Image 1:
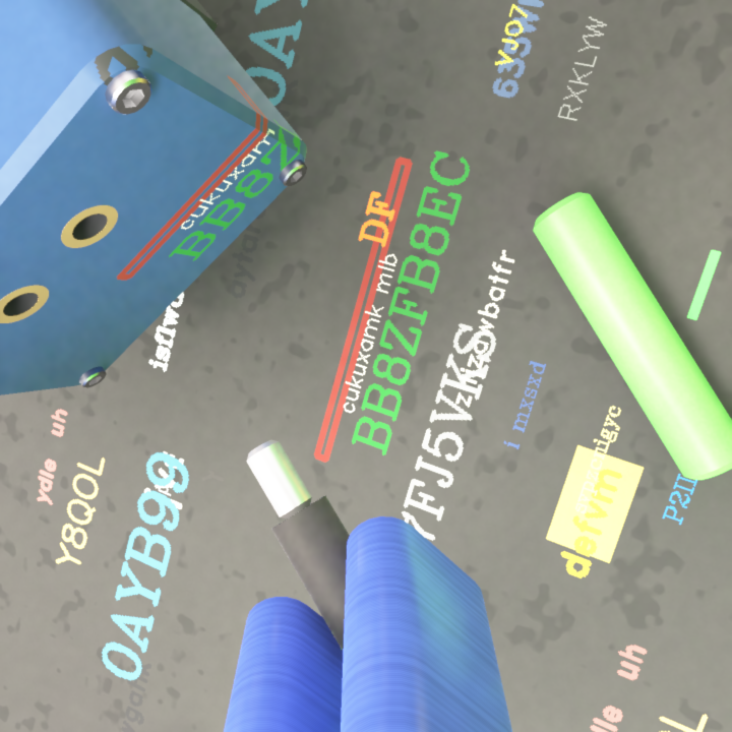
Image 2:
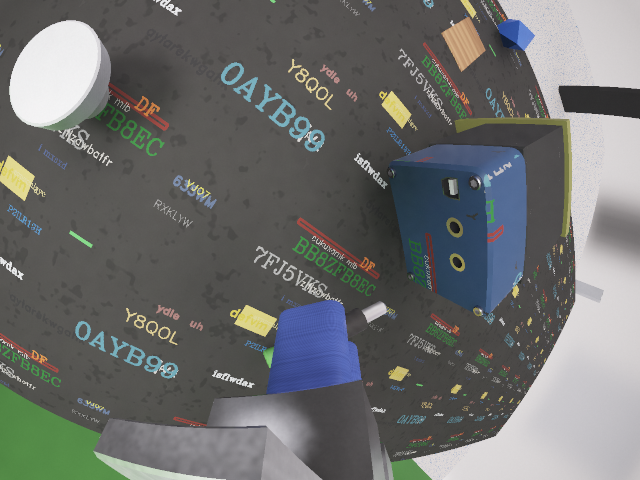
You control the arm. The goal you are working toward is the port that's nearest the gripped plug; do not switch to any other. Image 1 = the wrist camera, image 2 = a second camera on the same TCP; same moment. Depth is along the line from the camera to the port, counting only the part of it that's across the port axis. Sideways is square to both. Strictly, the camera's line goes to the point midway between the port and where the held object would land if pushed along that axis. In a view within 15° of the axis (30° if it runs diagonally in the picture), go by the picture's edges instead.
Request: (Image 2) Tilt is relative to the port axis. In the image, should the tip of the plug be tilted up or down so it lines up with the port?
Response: up

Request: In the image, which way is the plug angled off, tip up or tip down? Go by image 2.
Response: Tip down

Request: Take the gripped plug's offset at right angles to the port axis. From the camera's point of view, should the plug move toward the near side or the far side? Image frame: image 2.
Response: Toward the near side.

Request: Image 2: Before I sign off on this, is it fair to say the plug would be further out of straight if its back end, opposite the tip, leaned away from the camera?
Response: No

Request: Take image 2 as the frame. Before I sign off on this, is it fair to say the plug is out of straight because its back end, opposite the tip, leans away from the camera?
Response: No
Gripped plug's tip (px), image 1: (260, 446)
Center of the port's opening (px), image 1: (89, 226)
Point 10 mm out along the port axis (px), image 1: (127, 277)
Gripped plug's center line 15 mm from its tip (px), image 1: (312, 536)
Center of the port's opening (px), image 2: (457, 262)
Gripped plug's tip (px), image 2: (383, 306)
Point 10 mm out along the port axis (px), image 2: (443, 273)
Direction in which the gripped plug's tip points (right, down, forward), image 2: [0.88, -0.32, 0.36]
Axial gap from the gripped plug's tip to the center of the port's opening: 41.8 mm
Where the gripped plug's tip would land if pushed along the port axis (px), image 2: (451, 258)
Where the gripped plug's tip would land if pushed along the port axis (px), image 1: (102, 233)
